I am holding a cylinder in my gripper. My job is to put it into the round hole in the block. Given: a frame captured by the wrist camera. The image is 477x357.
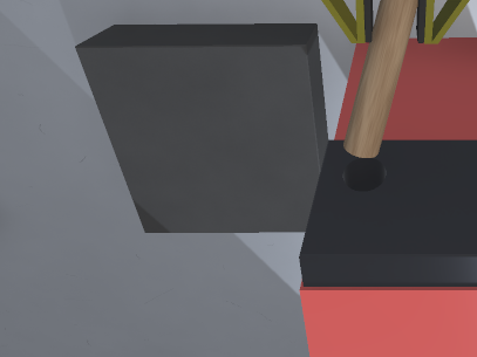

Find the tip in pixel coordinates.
(361, 147)
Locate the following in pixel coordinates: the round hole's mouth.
(364, 173)
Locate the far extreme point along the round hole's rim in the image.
(363, 157)
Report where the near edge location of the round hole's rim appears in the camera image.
(365, 191)
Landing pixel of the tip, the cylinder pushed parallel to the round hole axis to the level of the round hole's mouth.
(362, 174)
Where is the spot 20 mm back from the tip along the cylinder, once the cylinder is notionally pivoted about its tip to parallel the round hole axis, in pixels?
(358, 82)
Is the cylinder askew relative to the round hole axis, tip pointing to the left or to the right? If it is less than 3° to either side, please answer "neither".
Left
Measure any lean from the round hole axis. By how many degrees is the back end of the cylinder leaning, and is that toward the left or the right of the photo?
16°, toward the right.
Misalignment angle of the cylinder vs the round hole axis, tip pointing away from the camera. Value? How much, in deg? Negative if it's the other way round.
-14
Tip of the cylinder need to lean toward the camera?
No
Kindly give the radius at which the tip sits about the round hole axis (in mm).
1
